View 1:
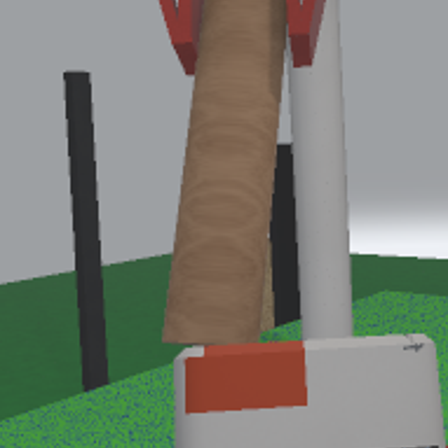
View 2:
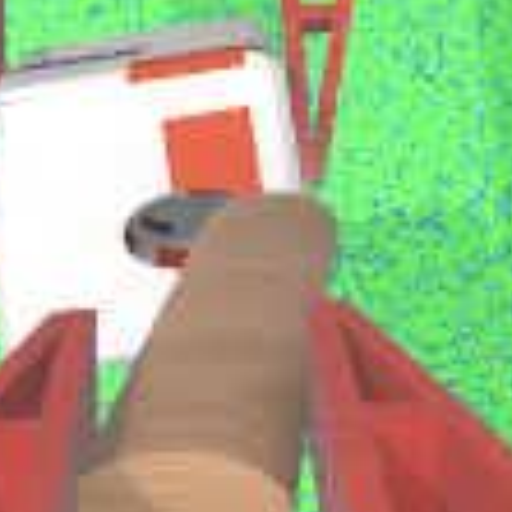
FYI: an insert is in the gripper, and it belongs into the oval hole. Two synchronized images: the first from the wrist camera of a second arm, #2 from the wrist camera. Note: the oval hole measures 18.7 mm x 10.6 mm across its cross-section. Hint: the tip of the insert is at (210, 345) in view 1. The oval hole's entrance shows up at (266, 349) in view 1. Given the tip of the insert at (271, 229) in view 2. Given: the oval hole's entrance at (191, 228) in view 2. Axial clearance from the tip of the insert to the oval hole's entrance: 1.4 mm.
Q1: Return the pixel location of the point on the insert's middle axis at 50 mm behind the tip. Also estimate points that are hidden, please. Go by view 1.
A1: (236, 101)
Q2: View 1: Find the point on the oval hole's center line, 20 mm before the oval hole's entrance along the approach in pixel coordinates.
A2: (262, 245)
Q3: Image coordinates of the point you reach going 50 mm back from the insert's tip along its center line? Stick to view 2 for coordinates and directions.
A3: (227, 361)
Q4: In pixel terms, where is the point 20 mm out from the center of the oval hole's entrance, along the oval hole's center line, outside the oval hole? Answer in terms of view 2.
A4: (189, 270)
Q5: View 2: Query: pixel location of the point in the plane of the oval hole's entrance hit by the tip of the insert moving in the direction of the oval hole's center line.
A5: (270, 226)
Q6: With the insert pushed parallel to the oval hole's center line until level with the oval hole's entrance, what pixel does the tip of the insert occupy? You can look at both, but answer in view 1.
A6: (210, 353)
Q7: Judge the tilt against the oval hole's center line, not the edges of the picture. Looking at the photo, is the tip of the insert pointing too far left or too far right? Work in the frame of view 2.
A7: It's pointing too far right.
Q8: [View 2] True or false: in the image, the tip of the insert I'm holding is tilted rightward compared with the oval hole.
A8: True
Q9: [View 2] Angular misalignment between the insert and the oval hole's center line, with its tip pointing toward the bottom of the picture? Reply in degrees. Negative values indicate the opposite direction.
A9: -1
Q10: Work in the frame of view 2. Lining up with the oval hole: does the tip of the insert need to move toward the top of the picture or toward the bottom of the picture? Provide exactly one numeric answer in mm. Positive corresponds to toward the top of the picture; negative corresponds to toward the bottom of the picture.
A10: -0.2
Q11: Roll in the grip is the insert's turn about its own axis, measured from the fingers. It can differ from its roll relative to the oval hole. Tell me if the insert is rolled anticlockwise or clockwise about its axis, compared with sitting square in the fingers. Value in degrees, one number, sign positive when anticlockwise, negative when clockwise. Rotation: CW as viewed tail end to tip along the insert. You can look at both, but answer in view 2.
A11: 4
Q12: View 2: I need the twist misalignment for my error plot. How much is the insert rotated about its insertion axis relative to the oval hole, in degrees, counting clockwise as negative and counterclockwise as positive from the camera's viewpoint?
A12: -3°
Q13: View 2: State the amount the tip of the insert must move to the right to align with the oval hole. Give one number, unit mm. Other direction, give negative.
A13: -10.7
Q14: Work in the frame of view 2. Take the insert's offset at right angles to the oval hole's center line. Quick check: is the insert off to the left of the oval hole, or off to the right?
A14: It's off to the right.
